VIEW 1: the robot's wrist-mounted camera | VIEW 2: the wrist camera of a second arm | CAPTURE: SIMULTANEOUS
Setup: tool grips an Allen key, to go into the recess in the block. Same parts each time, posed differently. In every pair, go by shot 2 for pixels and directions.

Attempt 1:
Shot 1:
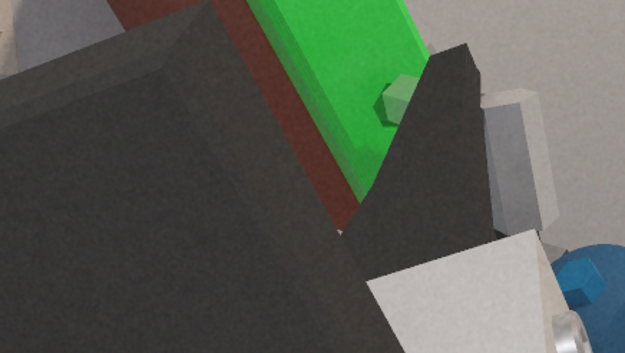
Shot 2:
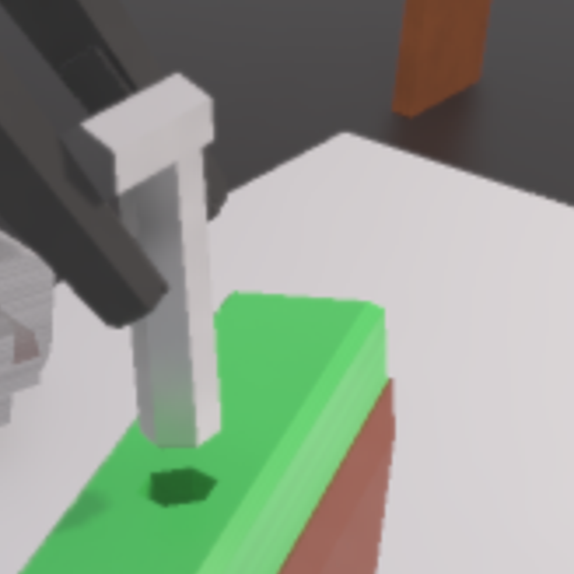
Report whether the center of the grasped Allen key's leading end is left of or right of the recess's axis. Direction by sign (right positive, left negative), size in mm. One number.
0.9

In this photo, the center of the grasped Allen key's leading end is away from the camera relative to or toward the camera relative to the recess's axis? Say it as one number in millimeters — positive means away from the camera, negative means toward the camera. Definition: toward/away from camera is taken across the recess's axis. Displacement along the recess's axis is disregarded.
2.0

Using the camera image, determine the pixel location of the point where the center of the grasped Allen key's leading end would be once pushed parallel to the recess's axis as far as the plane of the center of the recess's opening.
(184, 478)

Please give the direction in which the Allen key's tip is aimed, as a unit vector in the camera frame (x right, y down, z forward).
[0.09, 0.89, 0.44]

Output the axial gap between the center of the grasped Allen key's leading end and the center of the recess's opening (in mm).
6.0 mm

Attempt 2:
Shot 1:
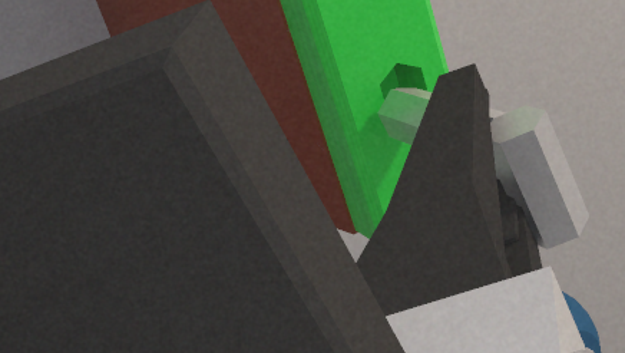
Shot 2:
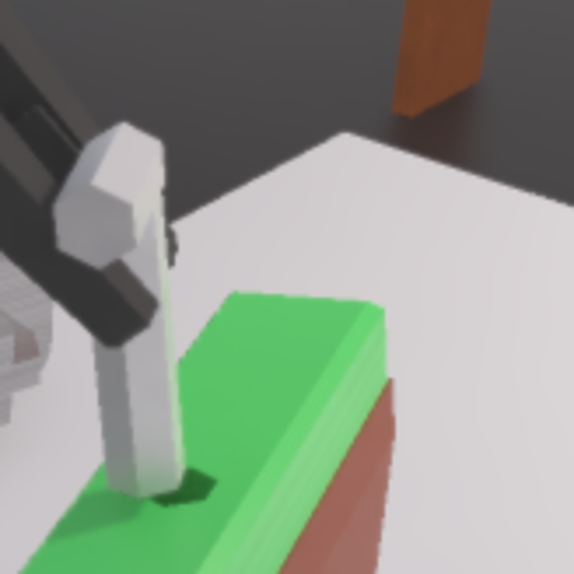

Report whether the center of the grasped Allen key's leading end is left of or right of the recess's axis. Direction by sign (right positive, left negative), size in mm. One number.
-3.7

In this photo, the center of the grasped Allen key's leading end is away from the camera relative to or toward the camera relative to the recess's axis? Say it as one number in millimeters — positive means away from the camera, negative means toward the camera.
-1.8

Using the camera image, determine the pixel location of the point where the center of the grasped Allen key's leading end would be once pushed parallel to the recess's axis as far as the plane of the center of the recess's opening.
(147, 496)

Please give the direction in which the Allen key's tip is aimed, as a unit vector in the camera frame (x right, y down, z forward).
[0.09, 0.89, 0.45]

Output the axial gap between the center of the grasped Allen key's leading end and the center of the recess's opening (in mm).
2.0 mm

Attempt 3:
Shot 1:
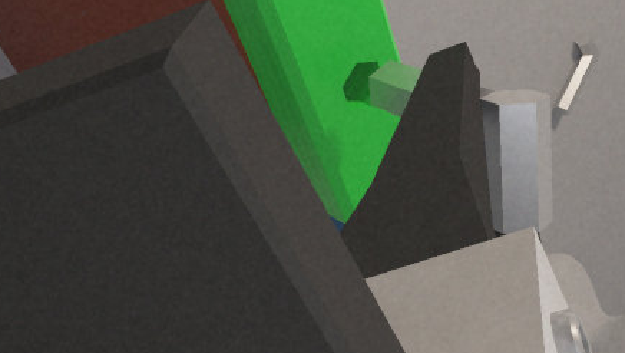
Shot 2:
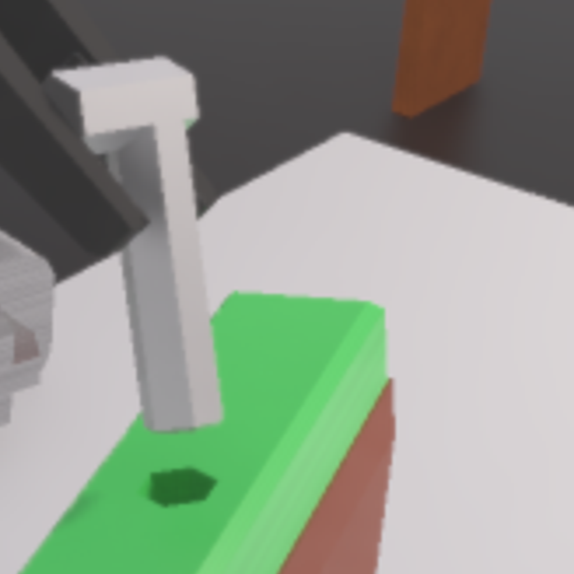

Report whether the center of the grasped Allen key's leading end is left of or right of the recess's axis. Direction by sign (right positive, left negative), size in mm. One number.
1.3

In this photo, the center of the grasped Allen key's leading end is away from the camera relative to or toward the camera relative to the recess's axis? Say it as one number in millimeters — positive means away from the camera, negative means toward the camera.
1.5

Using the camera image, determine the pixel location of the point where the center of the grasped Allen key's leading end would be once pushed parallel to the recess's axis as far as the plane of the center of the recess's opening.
(188, 479)

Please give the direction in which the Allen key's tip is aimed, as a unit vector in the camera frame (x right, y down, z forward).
[0.14, 0.98, 0.14]

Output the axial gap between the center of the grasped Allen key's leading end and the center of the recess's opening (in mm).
7.2 mm

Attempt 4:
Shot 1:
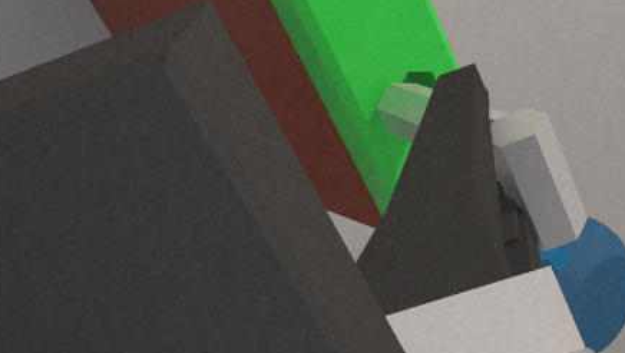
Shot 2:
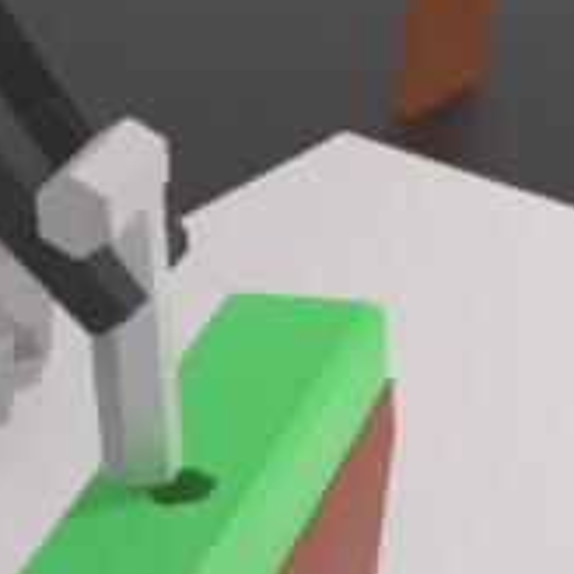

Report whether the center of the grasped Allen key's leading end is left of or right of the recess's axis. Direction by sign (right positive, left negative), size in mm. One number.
-3.9

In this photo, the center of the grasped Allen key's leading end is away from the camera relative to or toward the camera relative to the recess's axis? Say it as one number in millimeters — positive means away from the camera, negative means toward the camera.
2.3

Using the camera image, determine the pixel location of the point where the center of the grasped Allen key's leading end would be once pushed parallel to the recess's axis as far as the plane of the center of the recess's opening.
(144, 480)

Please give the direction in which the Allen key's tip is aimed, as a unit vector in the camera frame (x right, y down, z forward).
[0.09, 0.89, 0.44]

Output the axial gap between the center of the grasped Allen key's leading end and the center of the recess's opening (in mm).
0.9 mm
